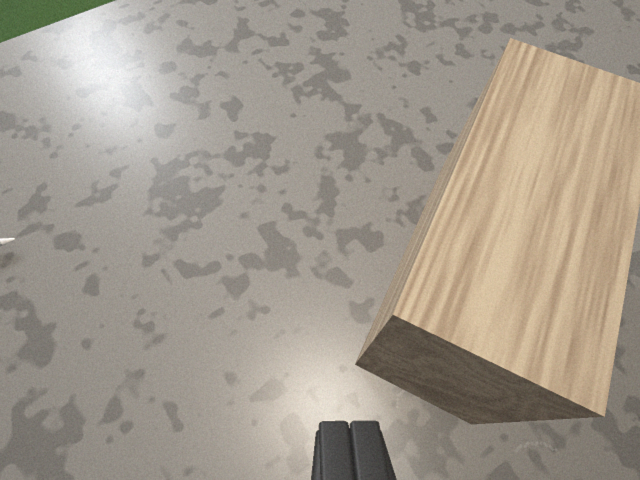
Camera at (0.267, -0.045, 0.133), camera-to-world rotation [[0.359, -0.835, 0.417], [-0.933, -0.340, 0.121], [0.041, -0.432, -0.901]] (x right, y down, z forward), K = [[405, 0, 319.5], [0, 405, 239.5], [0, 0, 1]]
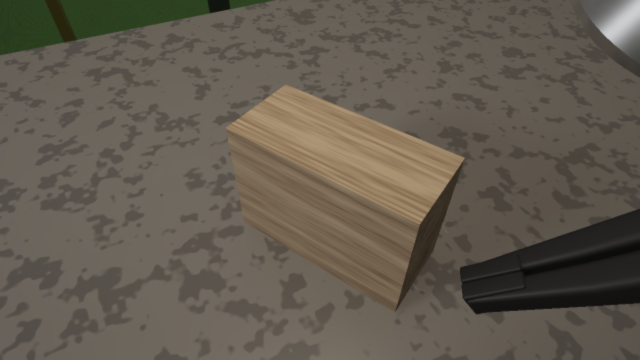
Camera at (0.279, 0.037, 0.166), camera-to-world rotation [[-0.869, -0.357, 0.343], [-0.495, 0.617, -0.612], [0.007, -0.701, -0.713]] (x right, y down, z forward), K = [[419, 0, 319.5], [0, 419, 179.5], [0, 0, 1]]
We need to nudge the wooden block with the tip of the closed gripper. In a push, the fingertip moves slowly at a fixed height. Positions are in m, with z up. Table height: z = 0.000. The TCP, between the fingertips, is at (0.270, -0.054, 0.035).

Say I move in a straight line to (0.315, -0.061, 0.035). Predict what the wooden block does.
It slides, and turns clockwise by about 5° (seen from above).

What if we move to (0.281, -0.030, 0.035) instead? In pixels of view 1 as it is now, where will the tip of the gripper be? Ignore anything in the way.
(265, 350)

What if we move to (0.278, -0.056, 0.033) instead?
(365, 404)

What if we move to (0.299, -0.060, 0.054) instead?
(429, 303)
